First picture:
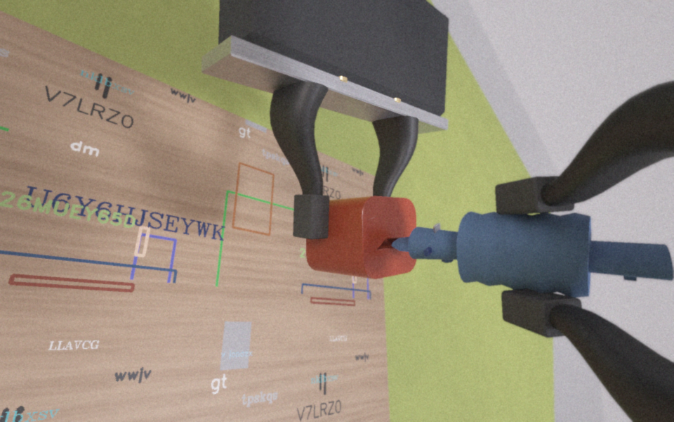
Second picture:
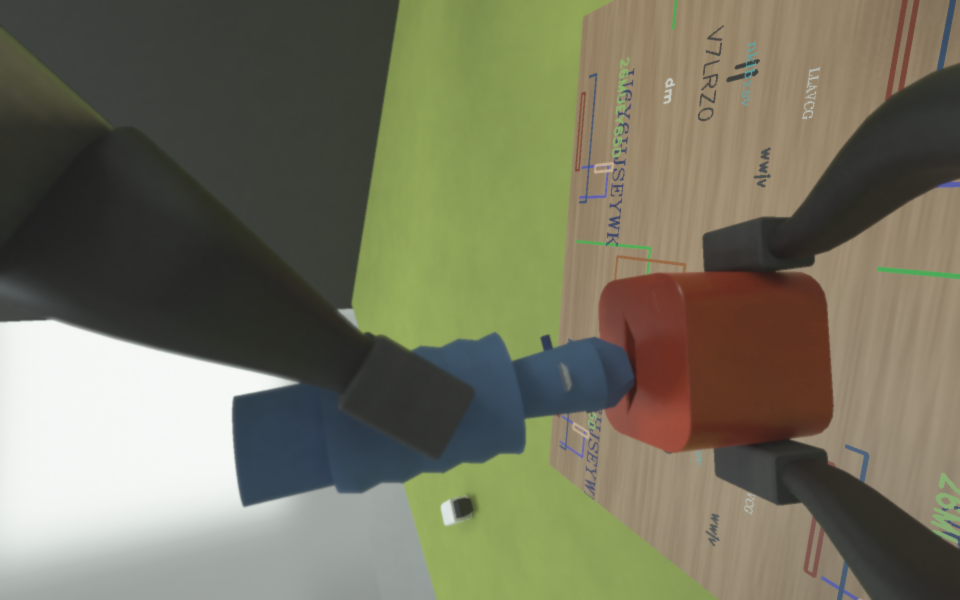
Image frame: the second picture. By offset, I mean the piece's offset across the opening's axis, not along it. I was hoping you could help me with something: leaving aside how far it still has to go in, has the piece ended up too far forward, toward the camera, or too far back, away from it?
forward

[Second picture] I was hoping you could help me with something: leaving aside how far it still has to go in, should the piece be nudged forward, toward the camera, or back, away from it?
back

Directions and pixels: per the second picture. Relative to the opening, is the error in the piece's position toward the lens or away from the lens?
Toward the lens

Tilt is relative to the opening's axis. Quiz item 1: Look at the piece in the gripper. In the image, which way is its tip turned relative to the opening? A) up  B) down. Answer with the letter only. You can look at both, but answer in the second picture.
A

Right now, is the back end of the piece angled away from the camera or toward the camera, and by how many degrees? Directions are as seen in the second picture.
Away from the camera, 3.5 degrees

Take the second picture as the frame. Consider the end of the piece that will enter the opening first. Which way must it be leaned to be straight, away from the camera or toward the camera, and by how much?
Away from the camera, 3.5°

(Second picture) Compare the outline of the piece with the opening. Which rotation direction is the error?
Counterclockwise

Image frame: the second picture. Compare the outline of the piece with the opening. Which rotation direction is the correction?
Clockwise
